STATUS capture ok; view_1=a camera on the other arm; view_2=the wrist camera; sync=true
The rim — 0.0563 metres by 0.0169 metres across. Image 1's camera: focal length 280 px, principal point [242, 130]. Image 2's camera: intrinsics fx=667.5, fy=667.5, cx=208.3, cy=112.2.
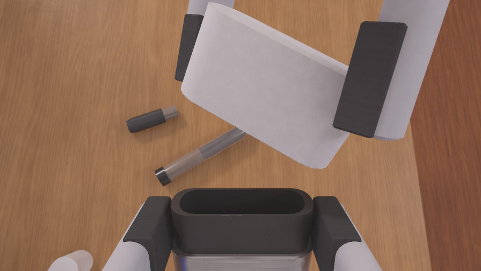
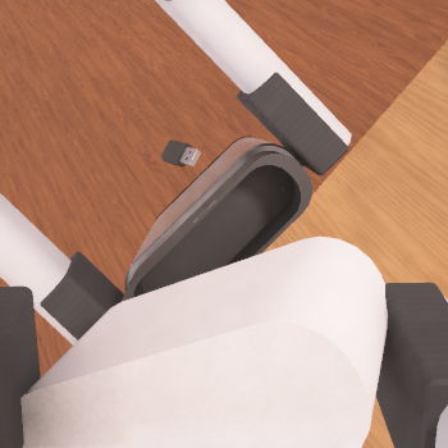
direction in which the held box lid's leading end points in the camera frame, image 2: [0.33, -0.20, 0.92]
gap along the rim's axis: 31 mm
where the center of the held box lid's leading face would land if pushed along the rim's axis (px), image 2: [228, 286]
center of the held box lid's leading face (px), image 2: [232, 324]
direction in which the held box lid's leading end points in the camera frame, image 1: [-0.39, 0.80, 0.46]
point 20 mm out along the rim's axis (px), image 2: [218, 265]
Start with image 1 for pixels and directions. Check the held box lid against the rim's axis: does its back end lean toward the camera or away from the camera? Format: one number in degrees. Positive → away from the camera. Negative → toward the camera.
-4
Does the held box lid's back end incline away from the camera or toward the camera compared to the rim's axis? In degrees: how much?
toward, 4°
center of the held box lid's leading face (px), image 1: [254, 121]
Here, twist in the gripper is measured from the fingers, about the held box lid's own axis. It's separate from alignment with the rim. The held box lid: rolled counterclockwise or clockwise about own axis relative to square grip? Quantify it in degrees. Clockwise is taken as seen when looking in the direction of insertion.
counterclockwise, 27°
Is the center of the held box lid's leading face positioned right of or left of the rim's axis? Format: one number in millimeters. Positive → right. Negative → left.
4
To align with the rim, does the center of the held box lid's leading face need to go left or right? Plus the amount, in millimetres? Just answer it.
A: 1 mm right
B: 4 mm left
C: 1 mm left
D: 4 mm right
B
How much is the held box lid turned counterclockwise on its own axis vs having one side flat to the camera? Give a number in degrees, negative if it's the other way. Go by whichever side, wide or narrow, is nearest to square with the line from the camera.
-7
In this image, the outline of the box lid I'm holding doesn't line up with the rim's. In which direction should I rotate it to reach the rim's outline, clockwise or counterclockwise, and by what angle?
Counterclockwise, 20°.
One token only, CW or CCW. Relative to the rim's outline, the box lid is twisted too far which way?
CW
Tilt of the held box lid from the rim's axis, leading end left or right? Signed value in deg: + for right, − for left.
-23
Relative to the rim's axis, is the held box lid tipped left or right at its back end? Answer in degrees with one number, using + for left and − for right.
-23
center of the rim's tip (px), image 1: [242, 200]
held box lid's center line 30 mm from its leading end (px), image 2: [173, 420]
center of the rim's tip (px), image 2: [217, 247]
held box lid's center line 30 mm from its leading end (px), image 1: [290, 47]
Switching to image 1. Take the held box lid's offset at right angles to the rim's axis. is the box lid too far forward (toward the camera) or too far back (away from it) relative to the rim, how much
too far back, 8 mm
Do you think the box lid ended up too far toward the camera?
No
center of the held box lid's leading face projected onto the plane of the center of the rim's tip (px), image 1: [252, 188]
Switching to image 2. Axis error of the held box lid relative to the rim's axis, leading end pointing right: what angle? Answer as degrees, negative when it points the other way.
19
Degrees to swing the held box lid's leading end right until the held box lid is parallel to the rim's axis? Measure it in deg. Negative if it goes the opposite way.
-19
